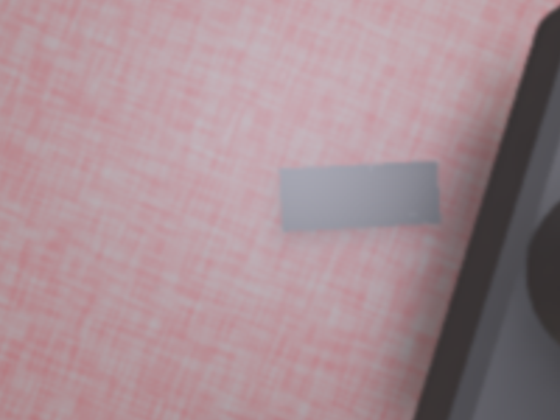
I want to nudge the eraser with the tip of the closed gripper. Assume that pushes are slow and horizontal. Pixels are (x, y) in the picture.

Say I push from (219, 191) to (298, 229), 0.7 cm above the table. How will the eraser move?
It slides, and turns counterclockwise by about 10° (seen from above).
